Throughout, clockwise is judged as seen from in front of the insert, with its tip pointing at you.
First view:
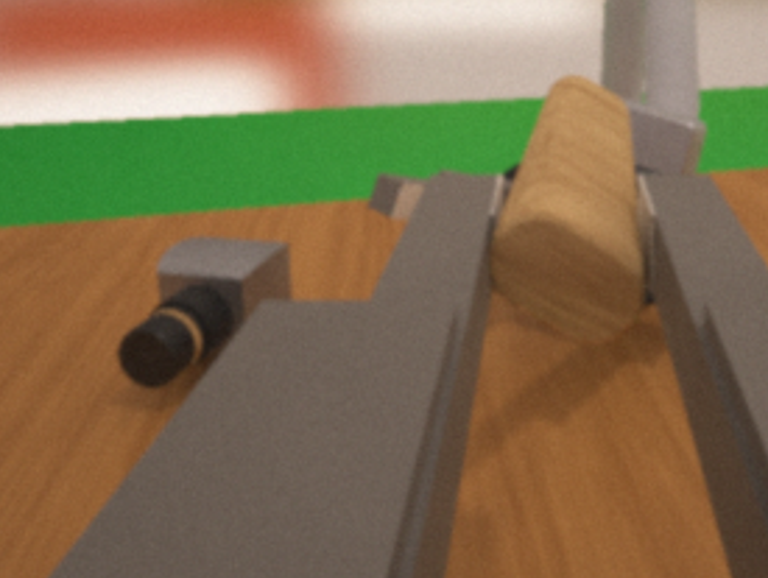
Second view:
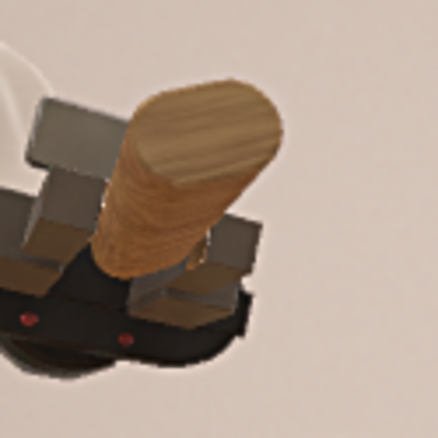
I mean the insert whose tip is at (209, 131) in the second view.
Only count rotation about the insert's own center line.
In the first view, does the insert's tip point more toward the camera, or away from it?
away
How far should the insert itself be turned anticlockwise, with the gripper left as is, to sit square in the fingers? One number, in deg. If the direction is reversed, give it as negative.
-31
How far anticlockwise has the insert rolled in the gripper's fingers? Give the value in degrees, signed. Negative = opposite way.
31
